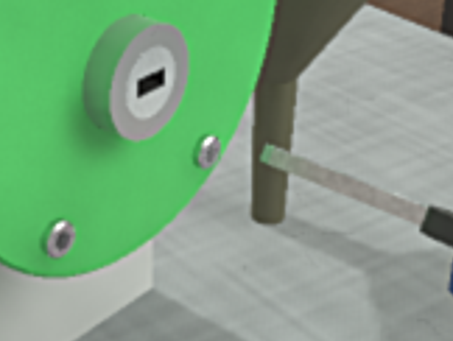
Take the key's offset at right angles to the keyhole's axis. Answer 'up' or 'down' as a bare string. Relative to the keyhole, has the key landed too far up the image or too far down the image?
down
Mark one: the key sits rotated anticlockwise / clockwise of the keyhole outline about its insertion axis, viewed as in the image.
clockwise
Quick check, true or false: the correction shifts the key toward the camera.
True
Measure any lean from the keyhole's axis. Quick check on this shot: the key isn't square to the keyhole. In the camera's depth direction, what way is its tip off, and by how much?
Away from the camera, 3°
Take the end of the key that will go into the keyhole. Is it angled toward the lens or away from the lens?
Away from the lens
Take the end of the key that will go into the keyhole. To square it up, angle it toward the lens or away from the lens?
Toward the lens
